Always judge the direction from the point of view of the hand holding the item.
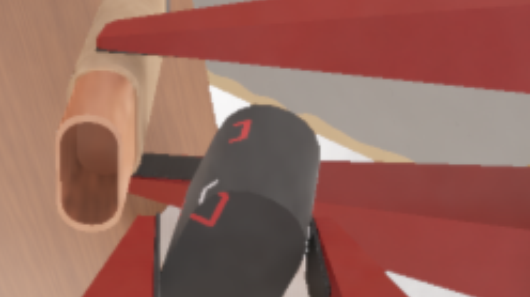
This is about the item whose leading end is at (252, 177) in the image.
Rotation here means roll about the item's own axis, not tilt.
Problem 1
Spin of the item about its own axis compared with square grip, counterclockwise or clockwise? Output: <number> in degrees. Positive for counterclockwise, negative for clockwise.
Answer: -22
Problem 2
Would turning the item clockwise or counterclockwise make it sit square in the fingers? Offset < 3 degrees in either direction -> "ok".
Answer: Counterclockwise
